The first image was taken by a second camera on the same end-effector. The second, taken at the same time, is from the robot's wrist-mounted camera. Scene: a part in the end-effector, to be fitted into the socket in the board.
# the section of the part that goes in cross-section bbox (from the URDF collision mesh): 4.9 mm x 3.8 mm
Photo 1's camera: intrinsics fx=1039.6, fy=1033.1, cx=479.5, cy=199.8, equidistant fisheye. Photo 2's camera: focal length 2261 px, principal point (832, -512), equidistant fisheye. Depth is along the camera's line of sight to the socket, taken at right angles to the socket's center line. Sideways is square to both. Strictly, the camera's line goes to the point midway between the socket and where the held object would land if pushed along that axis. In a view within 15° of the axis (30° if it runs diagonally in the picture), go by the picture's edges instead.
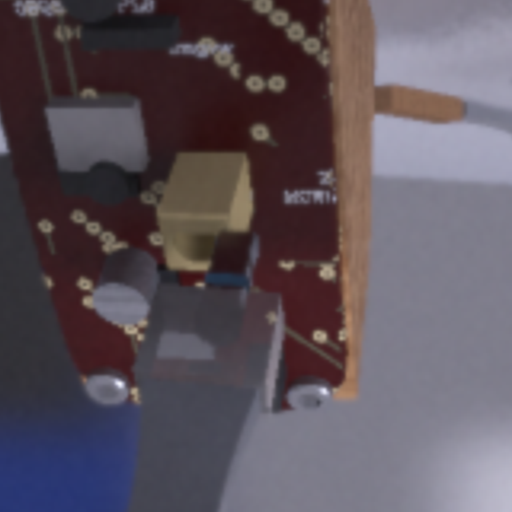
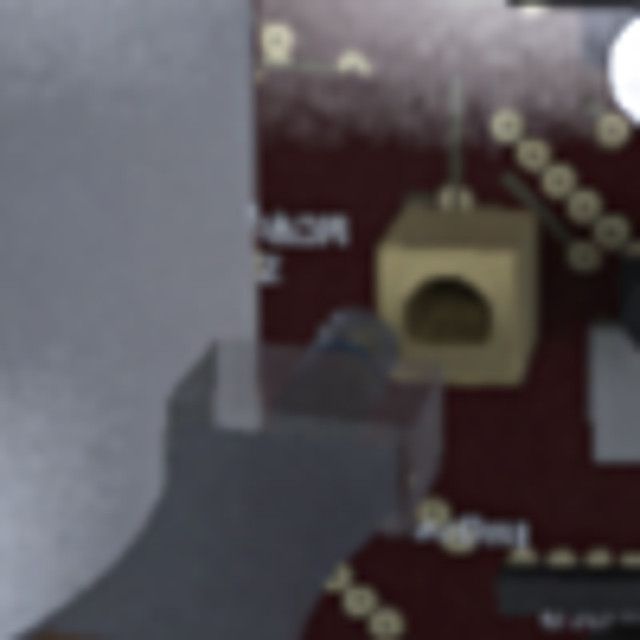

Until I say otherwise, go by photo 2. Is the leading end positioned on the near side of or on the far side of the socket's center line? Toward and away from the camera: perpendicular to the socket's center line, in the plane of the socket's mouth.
far side
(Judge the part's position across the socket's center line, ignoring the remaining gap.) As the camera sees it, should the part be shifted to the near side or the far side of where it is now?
the near side
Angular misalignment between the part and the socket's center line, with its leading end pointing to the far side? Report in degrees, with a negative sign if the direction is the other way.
0
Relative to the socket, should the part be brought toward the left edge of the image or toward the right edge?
It should be brought toward the right edge.
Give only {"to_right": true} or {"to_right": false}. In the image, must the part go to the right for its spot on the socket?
{"to_right": true}
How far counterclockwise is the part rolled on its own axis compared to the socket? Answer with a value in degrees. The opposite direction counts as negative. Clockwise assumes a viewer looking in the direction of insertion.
-3
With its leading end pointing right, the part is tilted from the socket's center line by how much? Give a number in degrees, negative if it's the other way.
0
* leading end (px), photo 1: (238, 239)
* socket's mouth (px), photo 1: (197, 244)
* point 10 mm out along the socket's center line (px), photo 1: (179, 305)
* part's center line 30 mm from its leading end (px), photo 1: (188, 453)
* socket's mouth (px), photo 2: (448, 318)
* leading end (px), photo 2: (360, 346)
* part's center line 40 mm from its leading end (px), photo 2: (212, 591)
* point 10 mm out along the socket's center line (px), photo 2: (425, 364)
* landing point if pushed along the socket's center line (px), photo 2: (363, 342)
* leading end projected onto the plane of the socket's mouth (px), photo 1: (239, 233)
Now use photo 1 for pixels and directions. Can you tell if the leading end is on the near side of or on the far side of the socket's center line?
near side
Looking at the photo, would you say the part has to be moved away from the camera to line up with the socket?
Yes
